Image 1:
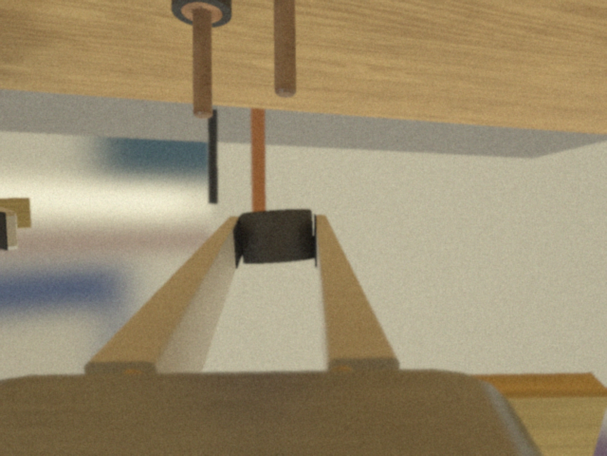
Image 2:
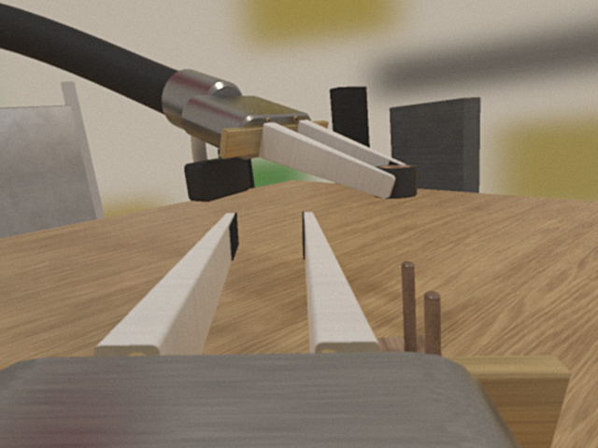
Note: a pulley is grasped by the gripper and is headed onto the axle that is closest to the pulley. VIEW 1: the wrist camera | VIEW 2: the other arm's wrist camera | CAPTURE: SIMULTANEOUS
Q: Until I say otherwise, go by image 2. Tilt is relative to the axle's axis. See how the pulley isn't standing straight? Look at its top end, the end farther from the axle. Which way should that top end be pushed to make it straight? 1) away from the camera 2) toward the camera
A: 2
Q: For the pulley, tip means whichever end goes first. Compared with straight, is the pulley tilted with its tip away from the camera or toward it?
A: It's tilted with its tip toward the camera.
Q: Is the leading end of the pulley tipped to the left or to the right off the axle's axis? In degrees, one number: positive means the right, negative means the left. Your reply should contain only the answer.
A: -2
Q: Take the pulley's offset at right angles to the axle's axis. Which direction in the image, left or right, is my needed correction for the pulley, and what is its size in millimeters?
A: Right, 7 mm
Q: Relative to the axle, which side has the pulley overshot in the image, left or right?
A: Left
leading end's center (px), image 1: (276, 211)
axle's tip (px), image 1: (285, 94)
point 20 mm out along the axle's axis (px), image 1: (285, 143)
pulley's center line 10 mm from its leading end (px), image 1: (277, 237)
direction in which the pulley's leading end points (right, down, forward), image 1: [-0.07, -1.00, 0.01]
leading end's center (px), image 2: (394, 195)
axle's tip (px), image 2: (407, 263)
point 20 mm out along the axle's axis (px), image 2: (406, 235)
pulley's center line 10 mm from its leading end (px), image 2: (394, 180)
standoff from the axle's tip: 4.8 cm
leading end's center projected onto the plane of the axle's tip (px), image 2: (397, 263)
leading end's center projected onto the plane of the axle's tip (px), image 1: (274, 90)
